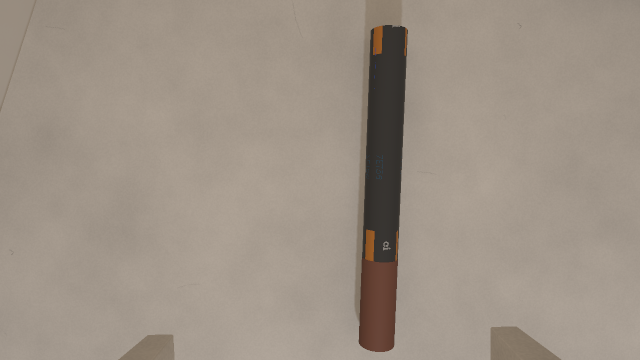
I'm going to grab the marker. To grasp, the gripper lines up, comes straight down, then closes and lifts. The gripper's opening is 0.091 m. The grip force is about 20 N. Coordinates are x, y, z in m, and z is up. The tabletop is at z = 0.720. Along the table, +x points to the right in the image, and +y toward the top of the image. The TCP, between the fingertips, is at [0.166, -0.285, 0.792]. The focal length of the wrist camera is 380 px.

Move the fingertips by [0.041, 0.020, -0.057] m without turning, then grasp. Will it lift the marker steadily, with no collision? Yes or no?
No

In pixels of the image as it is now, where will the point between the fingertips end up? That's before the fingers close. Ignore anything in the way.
[423, 244]

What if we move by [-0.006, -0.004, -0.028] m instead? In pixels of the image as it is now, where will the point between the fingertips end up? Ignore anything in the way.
[313, 328]

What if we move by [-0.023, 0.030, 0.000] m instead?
[251, 256]

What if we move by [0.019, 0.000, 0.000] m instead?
[398, 359]

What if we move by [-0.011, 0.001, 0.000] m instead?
[294, 354]

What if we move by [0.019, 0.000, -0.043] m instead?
[378, 302]

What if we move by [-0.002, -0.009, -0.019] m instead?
[323, 352]
